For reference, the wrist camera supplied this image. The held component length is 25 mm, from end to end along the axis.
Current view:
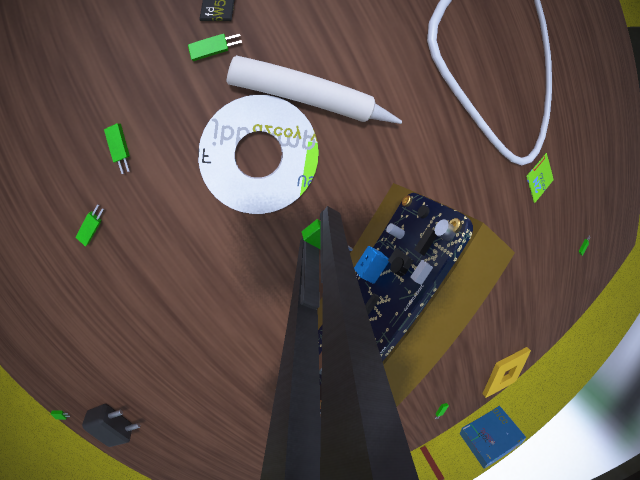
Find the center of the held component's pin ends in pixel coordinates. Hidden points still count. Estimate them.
(348, 251)
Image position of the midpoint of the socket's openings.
(364, 261)
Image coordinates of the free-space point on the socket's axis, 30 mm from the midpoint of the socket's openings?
(306, 232)
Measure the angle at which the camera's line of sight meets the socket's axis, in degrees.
58°
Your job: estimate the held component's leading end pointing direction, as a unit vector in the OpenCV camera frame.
[0.63, 0.36, 0.69]
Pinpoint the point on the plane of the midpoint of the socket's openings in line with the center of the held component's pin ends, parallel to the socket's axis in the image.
(365, 260)
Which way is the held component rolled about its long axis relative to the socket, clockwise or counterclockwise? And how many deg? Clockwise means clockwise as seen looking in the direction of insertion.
Unclear from this view: probably between 53° clockwise and 10° clockwise. I'd look again from closer, or from another side.
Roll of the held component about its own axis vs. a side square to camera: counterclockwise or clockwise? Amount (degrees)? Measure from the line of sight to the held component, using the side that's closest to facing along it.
Unclear from this view: somewhere between 42° clockwise and 1° counterclockwise. A closer look or another angle would help.
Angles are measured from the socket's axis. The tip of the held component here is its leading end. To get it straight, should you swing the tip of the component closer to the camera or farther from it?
closer
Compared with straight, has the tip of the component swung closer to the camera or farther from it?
farther
